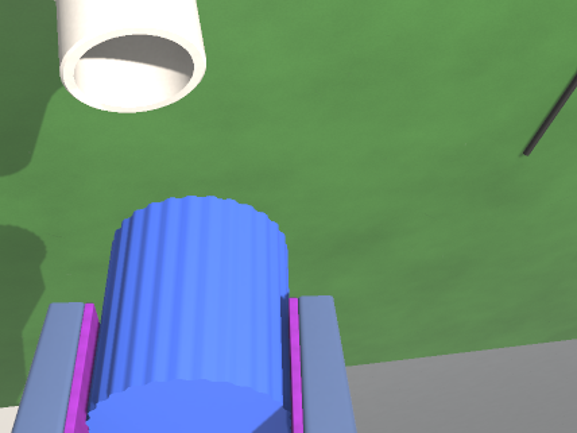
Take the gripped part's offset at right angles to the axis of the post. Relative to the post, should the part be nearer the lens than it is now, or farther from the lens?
Nearer
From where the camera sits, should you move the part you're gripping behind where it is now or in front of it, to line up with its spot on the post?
In front
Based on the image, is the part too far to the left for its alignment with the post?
No
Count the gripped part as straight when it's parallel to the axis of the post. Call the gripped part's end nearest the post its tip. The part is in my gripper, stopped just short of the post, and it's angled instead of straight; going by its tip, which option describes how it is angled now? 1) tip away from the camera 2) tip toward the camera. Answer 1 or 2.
1
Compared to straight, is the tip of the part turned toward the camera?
No
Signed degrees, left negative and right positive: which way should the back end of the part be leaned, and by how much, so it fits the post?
+10°
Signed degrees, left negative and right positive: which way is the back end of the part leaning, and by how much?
-10°
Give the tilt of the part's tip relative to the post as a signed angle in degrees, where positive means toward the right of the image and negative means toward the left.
+10°
